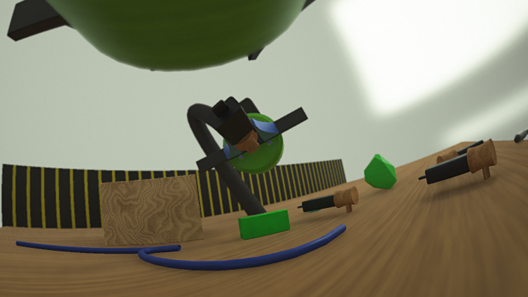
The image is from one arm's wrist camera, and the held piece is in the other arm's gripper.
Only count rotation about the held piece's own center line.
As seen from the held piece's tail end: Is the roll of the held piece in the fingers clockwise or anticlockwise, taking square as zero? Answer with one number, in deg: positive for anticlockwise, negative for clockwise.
-15

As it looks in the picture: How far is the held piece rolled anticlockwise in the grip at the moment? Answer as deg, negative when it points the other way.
+15

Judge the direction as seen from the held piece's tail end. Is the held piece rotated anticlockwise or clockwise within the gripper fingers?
clockwise
